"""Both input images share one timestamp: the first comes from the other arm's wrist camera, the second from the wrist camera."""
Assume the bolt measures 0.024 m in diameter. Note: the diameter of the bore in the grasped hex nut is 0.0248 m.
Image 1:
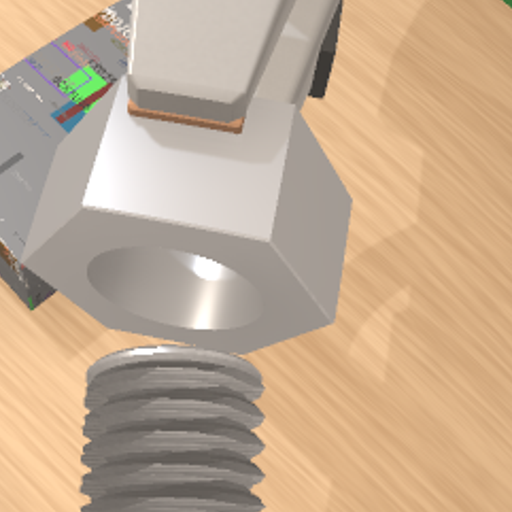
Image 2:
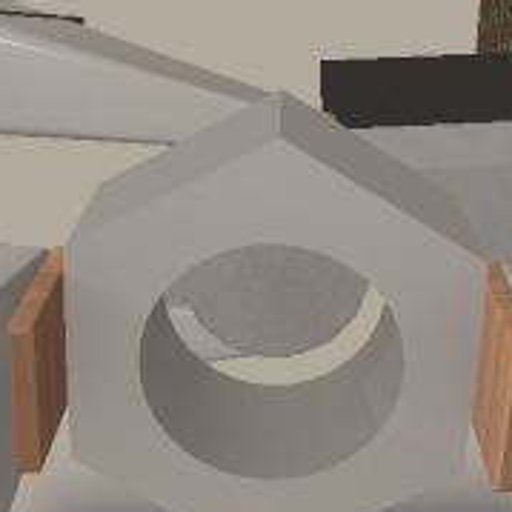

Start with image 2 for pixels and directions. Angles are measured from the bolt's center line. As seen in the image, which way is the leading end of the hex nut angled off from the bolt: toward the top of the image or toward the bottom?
top
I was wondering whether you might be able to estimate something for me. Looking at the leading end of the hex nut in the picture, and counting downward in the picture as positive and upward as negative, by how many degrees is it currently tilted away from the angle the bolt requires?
-10.9°
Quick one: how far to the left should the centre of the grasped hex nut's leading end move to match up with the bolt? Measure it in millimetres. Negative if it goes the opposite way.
0.0
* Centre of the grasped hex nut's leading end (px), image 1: (174, 291)
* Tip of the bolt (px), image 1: (174, 374)
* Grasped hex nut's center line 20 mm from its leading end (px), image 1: (203, 171)
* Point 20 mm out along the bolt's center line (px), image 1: (176, 240)
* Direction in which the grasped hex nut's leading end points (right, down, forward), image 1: [-0.21, 0.95, -0.24]
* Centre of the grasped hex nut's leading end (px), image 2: (274, 285)
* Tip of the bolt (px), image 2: (274, 267)
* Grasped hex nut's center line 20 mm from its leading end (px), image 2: (271, 366)
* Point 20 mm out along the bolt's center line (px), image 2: (274, 302)
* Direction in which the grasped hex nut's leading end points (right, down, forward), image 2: [0.04, -0.21, 0.98]
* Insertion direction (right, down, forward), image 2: [0.03, -0.02, 1.00]
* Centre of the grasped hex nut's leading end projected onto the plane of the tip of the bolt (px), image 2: (274, 266)
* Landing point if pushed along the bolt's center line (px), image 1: (172, 374)
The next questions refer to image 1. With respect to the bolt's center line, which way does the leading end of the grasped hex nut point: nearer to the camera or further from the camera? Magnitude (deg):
Further, 0.5 degrees
